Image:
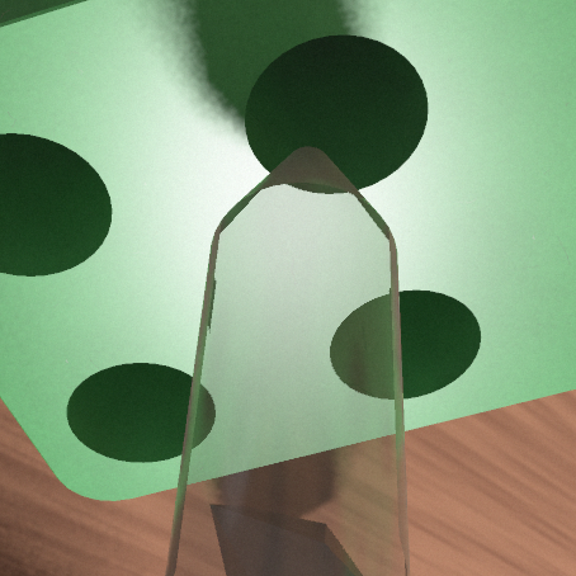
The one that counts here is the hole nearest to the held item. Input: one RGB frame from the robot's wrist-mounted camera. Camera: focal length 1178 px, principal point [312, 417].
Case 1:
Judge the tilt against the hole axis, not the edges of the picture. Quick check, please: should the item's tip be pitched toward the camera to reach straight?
Yes

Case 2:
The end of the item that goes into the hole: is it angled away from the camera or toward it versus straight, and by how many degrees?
Away from the camera, 3°

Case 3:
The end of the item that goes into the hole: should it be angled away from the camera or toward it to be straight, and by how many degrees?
Toward the camera, 3°

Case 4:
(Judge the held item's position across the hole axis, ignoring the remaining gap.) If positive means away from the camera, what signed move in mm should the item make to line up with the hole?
-6 mm

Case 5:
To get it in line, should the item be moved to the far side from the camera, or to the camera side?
To the camera side, 6 mm.

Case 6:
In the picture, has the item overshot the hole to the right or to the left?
It has overshot to the left.

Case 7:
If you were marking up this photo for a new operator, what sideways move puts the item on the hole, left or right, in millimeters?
Right, 5 mm

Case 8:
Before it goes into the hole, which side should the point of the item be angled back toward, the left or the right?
It should be angled back toward the left.
